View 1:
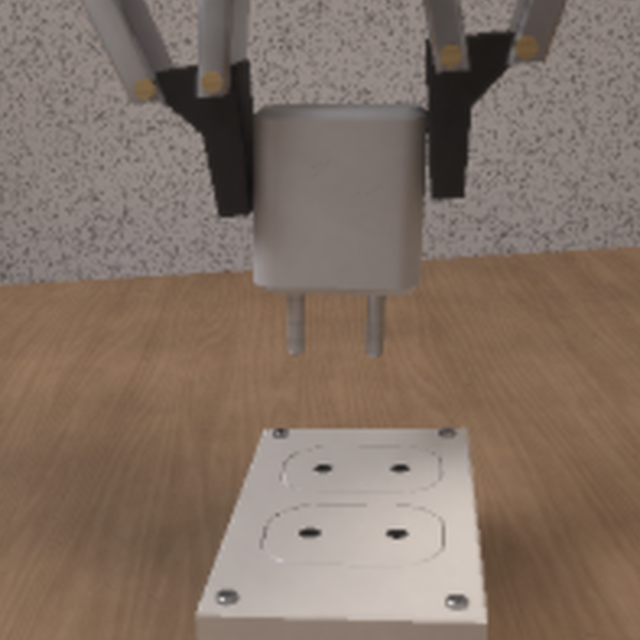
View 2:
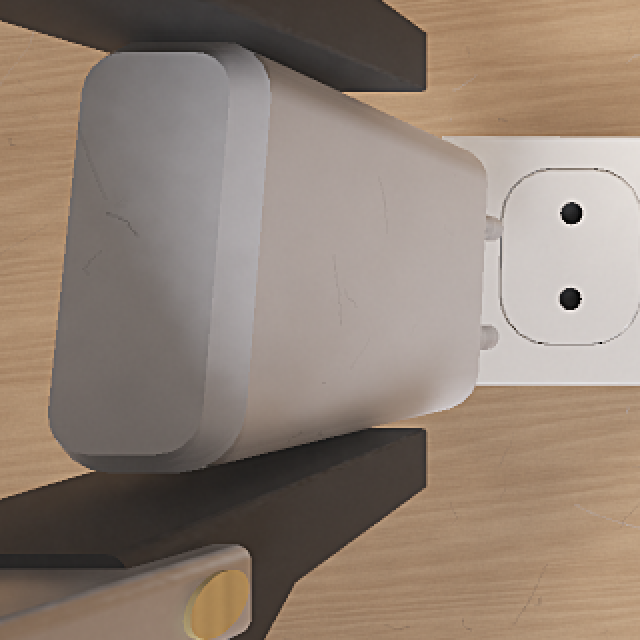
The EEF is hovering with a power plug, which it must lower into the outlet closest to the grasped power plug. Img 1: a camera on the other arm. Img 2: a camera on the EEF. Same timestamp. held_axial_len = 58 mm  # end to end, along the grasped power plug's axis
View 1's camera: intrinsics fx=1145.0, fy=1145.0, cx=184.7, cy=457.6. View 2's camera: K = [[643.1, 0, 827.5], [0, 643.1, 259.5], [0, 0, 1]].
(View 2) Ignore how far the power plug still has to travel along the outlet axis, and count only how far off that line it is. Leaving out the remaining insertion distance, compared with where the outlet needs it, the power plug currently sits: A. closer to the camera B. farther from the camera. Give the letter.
B

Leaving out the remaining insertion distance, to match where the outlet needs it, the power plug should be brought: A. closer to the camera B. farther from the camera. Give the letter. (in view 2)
A

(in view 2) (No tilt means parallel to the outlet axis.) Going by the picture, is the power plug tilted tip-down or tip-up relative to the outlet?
tip-down

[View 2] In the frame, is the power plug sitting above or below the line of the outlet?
Below
